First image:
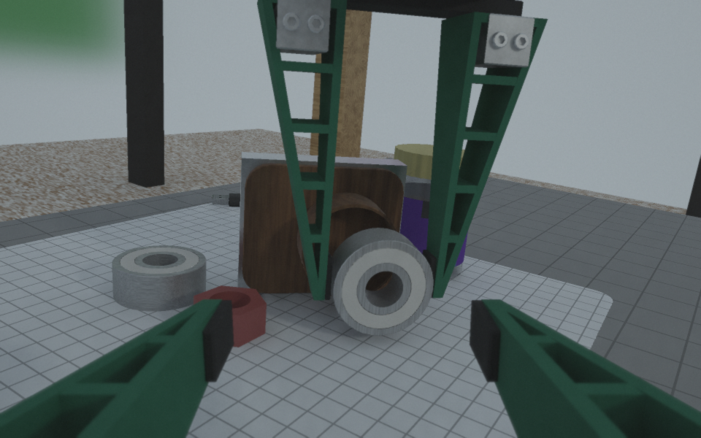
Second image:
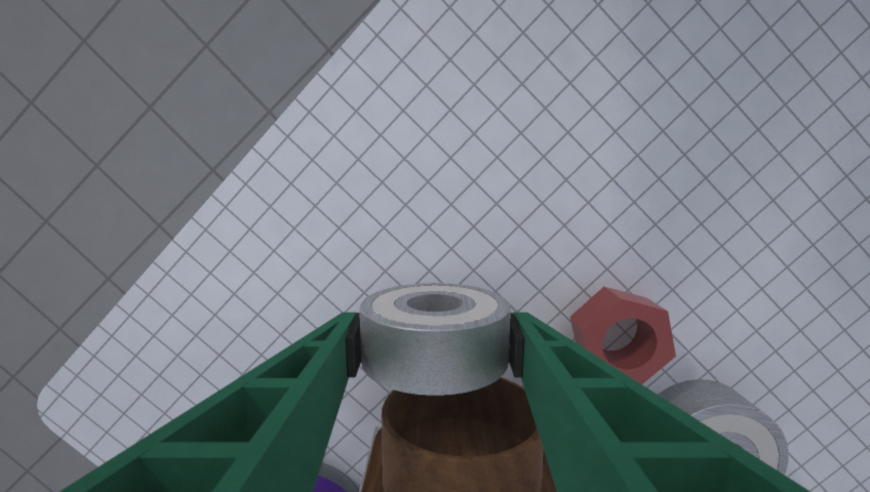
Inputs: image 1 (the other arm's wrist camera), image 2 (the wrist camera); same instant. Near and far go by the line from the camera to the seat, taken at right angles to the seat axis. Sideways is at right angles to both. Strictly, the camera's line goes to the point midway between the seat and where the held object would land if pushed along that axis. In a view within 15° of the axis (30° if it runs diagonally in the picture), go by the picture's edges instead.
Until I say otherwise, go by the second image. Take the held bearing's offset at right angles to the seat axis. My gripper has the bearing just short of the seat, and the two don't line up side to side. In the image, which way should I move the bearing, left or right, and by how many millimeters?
Right, 7.5 mm
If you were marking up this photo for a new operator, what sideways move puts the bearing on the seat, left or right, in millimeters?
Right, 7.5 mm
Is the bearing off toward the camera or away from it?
away
